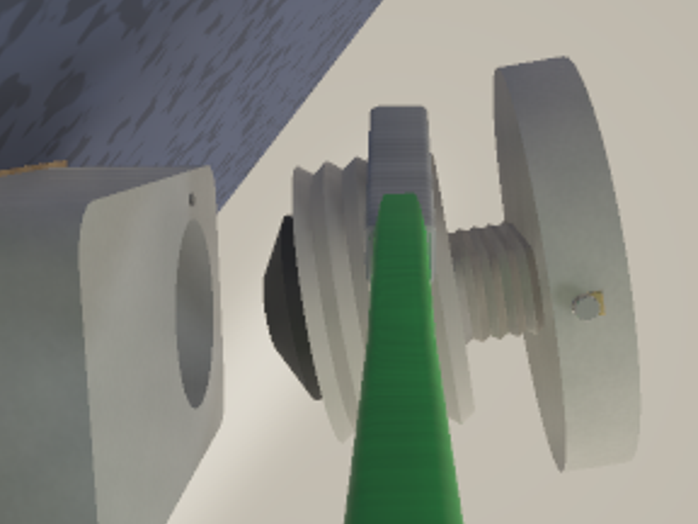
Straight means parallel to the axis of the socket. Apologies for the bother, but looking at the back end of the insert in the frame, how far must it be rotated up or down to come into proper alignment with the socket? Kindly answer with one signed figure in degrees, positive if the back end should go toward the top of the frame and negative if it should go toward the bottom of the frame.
-9°

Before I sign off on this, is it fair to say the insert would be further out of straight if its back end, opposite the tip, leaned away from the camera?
No

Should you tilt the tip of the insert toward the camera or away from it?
toward

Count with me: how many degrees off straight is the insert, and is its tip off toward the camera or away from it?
2 degrees, away from the camera.
